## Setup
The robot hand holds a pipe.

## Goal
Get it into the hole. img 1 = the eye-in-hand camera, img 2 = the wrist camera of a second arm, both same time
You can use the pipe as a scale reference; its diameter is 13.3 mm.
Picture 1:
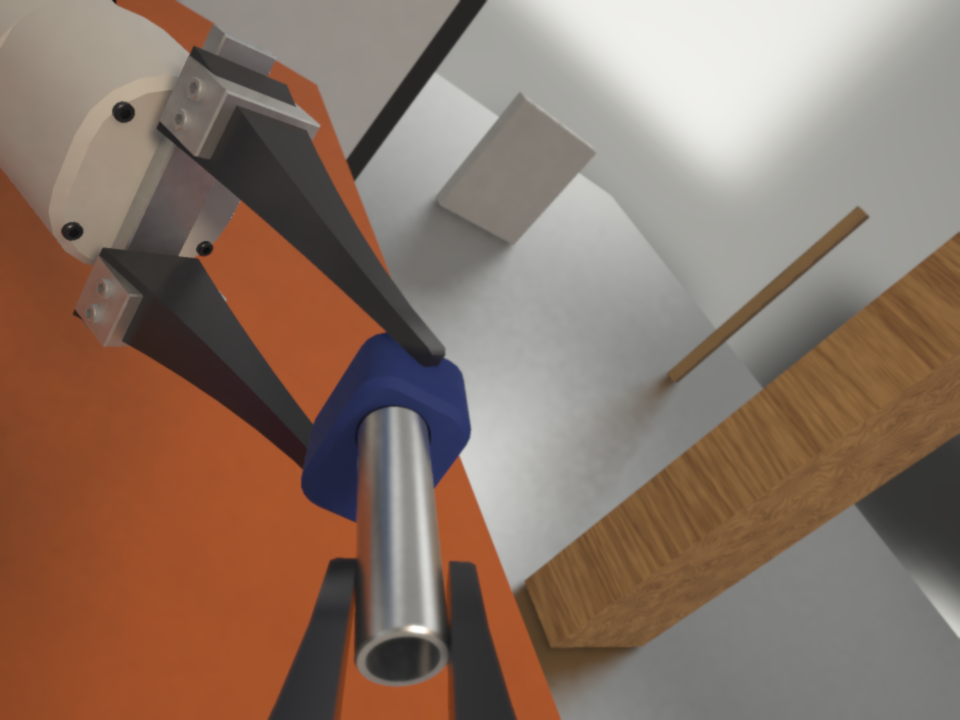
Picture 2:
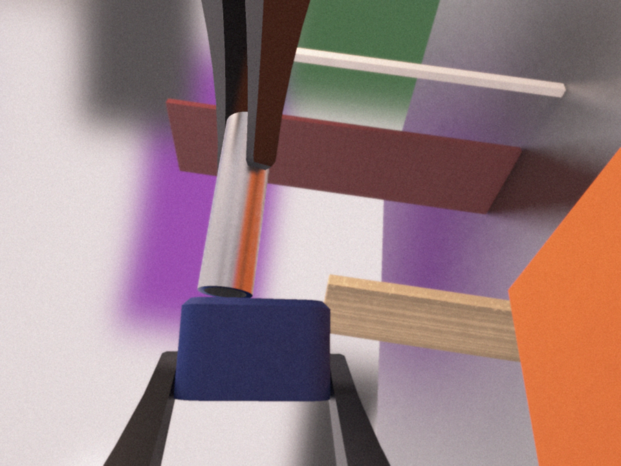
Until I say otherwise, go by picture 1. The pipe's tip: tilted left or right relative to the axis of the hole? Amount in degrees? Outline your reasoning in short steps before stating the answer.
Tip at (393, 434)
30 mm back along its center line: (398, 556)
If it were straight, that would be at (389, 540)
The difference has a component of 9.5 px right
At about 6.44 px/mm, that's 9.5 / 6.44 = 1.5 mm
Its tail end leans asin(1.5 / 30) = 3° that way, so its tip points left
So: left, 3 degrees
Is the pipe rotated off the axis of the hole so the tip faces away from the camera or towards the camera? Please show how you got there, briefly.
Tip at (393, 434)
30 mm back along its center line: (398, 556)
If it were straight, that would be at (389, 540)
The difference has a component of 17.5 px away from the camera
At about 4.96 px/mm, that's 17.5 / 4.96 = 3.5 mm
Its tail end leans asin(3.5 / 30) = 7° that way, so its tip points towards the camera
So: towards
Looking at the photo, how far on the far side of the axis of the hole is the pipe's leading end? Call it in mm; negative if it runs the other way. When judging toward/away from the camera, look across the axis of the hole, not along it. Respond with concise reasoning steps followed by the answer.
Picture 1: tip at (393, 434), hole at (393, 437)
Picture 2: tip at (225, 292), hole at (232, 301)
Let g be the gap along the axis, d the offset away from picture 1's camera, and s the offset to the right in picture 1
s ≈ 0.0 mm
In picture 1 it looks -0.7 mm out along the axis: 0.55 g + 0.84 d = -0.7
In picture 2 it looks 2.0 mm out along the axis: 0.99 g - 0.04 d - 0.09 s = 2.0
Solving: g = 1.9 mm, d = -2.1 mm
So: -2.1
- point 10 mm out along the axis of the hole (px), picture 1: (392, 467)
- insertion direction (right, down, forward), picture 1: [-0.08, -0.44, 0.89]
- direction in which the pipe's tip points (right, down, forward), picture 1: [-0.12, -0.55, 0.83]
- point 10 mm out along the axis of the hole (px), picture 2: (234, 261)
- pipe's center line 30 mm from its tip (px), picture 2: (242, 182)
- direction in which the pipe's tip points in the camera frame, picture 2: [-0.08, 0.93, -0.36]
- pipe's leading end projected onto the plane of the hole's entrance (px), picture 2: (224, 301)
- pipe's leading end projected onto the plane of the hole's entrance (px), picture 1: (393, 428)
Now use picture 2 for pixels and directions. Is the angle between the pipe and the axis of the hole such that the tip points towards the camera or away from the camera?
towards
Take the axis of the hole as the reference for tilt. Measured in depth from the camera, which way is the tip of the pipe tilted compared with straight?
Toward the camera
